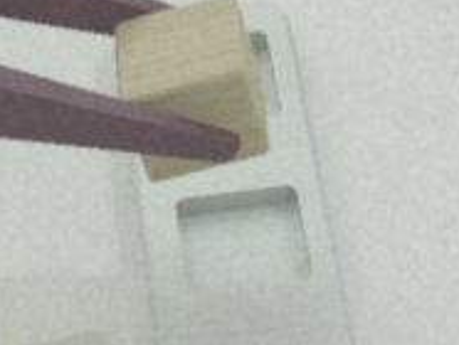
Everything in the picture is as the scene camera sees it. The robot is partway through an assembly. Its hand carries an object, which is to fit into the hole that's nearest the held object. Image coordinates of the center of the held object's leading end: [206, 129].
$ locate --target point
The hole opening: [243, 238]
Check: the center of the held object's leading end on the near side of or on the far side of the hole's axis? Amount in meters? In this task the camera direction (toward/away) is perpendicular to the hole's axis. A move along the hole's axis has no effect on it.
far side, 0.0041 m
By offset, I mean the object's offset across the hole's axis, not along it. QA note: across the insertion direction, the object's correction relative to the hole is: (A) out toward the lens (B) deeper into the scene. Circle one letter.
A
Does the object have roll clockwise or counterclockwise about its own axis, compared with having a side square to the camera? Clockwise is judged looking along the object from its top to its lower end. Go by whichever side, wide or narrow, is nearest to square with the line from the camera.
clockwise
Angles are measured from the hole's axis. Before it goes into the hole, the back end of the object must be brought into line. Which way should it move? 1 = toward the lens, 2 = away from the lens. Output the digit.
1
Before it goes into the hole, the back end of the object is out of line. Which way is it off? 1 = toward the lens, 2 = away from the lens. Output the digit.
2
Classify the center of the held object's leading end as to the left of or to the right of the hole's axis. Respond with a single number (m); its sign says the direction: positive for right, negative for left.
-0.0077
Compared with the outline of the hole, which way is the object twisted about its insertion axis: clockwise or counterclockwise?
It's twisted clockwise.
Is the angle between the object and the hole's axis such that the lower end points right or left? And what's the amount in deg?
right, 13°
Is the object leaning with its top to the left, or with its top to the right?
Top to the left
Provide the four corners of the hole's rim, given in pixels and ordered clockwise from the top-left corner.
[174, 199], [295, 183], [314, 278], [188, 294]
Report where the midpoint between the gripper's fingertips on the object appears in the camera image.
[230, 93]
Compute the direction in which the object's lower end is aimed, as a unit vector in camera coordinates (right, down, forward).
[0.32, 0.60, 0.74]
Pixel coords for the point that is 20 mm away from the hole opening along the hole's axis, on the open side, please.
[241, 184]
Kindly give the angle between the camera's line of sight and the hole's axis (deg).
40°
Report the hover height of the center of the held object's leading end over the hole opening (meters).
0.0351 m
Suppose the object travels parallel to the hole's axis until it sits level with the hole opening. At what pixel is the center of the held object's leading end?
[210, 226]
